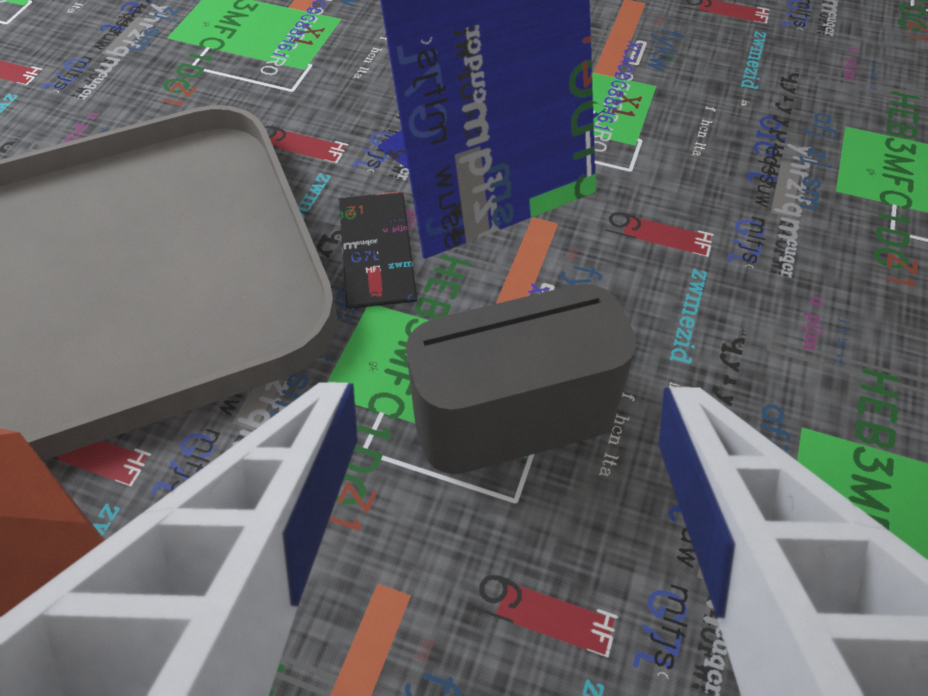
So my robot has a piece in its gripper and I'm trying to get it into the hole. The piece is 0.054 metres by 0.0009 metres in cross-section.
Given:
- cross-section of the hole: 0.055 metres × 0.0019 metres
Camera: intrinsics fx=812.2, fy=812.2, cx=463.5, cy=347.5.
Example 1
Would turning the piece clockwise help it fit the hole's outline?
Yes.
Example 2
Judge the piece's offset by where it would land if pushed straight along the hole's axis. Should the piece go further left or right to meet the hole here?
right
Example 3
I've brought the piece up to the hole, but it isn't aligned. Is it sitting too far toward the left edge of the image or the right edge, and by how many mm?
The left edge, 1.6 mm
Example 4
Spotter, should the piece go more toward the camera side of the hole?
Yes
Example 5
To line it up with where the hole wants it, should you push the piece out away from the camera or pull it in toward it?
Pull in
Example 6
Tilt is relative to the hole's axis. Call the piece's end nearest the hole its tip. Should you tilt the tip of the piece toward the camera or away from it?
away
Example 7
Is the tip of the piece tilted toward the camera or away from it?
toward
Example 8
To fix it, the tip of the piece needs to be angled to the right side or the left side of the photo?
It needs to be angled to the left side.
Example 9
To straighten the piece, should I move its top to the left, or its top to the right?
Top to the right
